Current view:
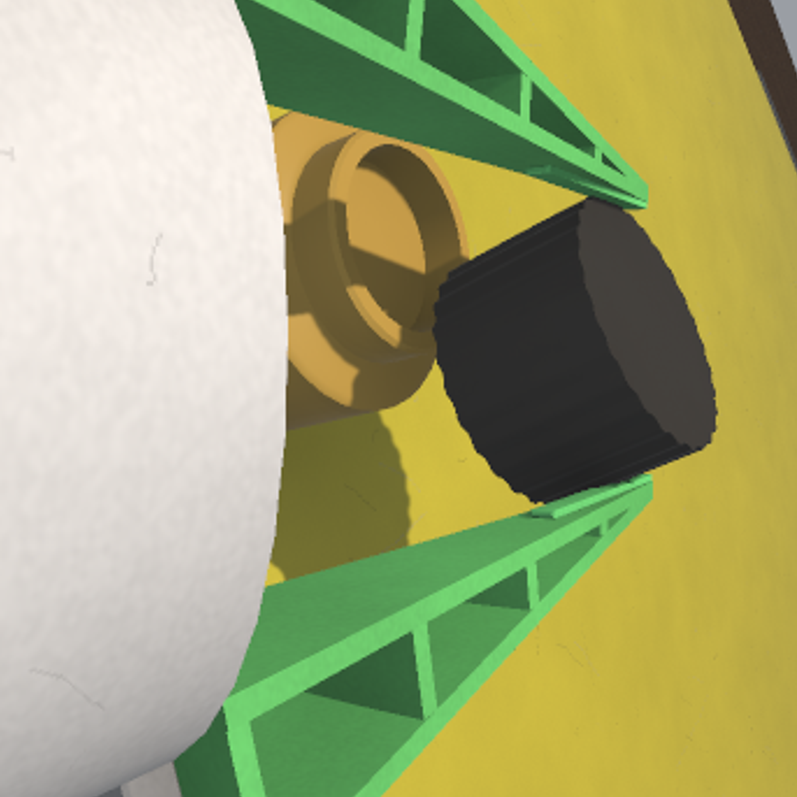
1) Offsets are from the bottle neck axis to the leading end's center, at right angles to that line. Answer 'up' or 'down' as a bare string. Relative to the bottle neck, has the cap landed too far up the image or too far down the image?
down
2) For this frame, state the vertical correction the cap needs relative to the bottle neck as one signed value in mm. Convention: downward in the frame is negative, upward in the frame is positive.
+31 mm
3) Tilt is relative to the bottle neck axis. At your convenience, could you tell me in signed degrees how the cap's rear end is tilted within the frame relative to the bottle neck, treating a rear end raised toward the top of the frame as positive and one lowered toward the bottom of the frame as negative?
+11.4°
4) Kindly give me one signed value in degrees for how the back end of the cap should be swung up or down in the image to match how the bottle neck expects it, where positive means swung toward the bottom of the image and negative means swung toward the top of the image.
+11.4°
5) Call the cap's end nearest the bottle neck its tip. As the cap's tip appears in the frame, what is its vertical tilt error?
Tip tilted down
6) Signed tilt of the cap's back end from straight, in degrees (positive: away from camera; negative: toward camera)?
+2.4°
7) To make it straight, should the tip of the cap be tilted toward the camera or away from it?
The tip should be tilted 2.4° away from the camera.
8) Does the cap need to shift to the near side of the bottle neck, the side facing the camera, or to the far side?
near
